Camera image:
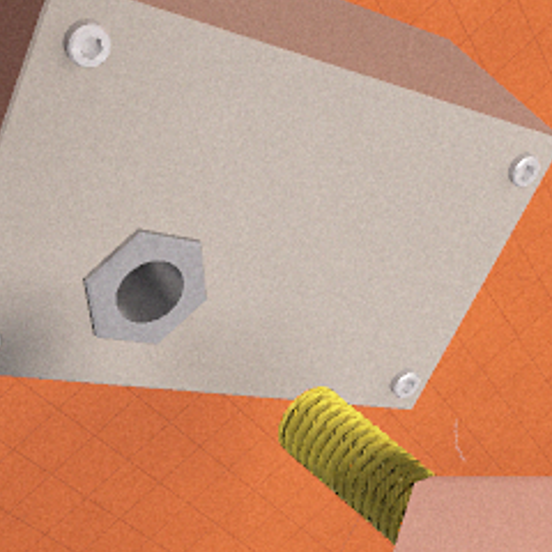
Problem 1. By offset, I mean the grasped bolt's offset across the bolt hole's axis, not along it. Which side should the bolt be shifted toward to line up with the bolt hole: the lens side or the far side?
the far side
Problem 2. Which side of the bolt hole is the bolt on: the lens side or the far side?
the lens side
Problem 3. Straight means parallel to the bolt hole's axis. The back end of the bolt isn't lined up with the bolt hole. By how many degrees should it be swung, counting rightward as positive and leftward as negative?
-9°
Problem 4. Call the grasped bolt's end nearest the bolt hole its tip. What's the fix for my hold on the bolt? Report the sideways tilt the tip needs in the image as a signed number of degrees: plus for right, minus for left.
9°
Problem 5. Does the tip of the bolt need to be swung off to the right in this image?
Yes.
